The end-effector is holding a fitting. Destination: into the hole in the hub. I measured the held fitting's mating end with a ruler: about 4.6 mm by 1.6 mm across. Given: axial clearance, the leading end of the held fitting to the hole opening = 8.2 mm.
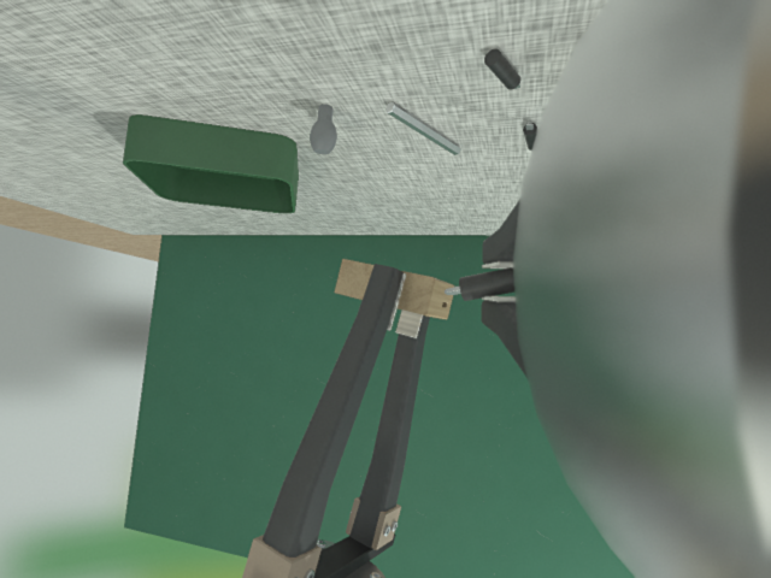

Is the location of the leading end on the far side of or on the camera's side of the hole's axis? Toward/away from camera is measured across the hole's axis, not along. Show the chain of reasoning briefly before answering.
Leading end at [446, 292], hole at [444, 304]
Gap along the axis ≈ 8.2 mm
Pushed straight in, it lands at [426, 288]
Its miss has a component of 21.5 px towards the camera
Scale that way ≈ 0.94 px/mm
Offset = 21.5 / 0.94 = 22.9 mm
=> Camera's side
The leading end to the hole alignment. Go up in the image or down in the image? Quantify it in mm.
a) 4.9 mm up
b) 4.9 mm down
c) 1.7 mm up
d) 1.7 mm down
b
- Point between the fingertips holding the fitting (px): [496, 282]
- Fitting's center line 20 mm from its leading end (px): [499, 282]
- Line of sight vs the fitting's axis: 73 deg
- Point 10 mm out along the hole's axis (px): [466, 310]
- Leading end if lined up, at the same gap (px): [462, 309]
